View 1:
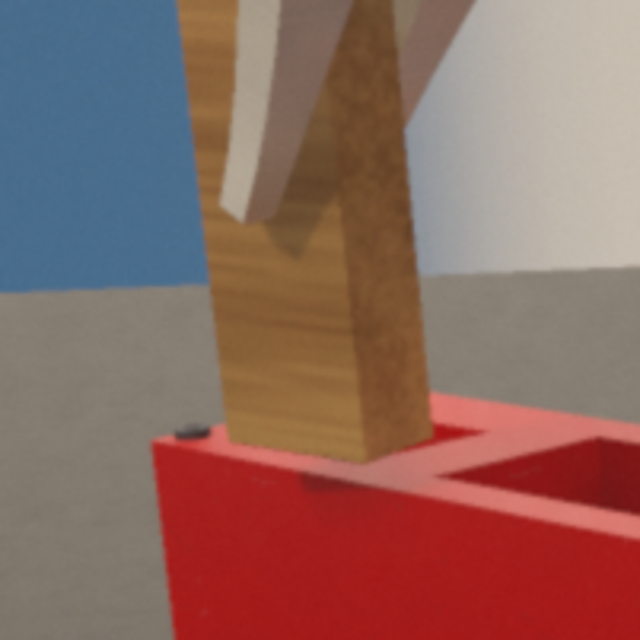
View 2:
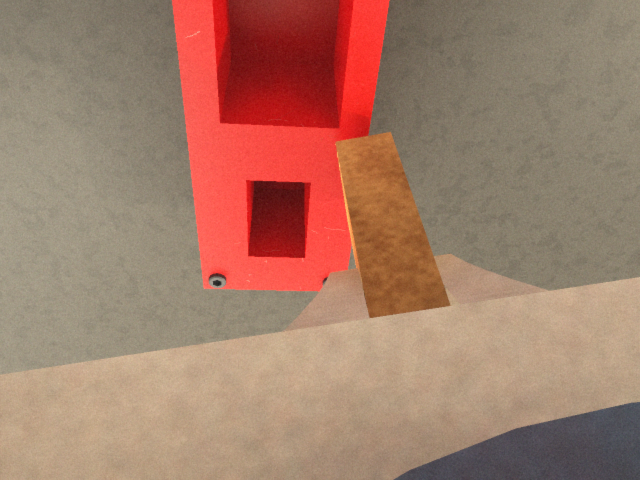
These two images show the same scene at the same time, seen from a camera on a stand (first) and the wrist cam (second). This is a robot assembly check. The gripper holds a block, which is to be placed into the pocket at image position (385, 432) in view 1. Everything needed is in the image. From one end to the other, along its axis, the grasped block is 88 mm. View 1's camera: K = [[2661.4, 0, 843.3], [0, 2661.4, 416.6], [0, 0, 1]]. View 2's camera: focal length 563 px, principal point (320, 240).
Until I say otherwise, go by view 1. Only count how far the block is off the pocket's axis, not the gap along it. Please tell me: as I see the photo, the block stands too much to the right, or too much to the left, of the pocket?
Too much to the left

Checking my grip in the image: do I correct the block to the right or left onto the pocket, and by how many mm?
Right, 9 mm

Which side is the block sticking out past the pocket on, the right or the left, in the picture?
left

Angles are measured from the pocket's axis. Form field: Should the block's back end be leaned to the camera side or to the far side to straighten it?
The back end should be leaned 4.7° to the far side.

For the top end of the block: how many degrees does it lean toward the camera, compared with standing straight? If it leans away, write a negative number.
+4.7°

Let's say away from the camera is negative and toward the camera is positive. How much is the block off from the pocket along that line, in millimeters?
+35 mm

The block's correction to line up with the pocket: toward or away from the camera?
Away
